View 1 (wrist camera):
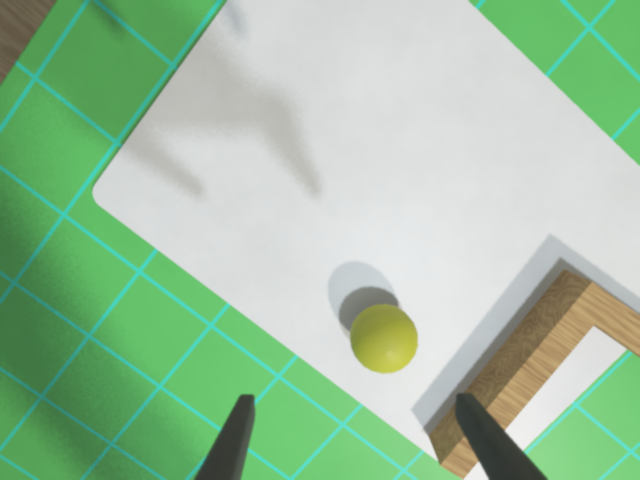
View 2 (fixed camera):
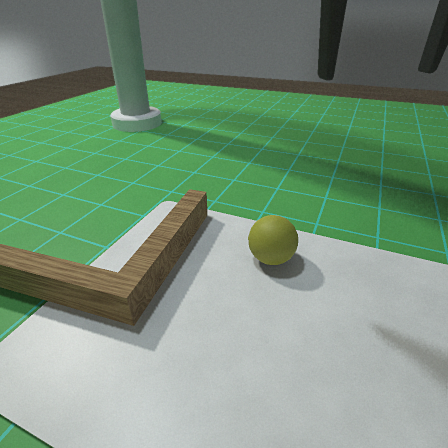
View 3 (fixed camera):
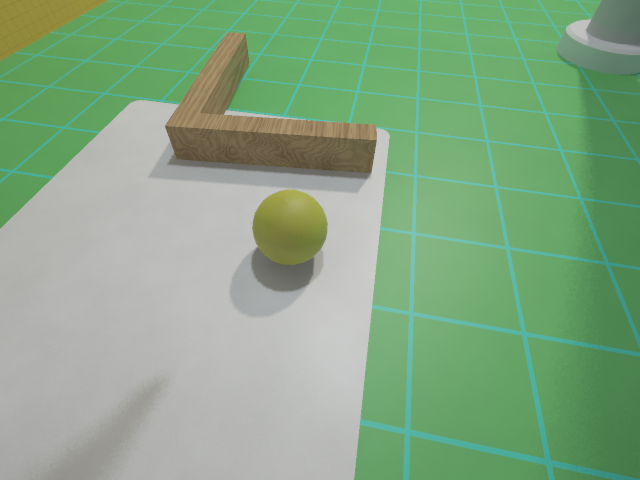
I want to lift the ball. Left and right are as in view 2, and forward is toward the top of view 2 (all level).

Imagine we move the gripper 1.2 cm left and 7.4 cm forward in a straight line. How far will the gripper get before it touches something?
All the way
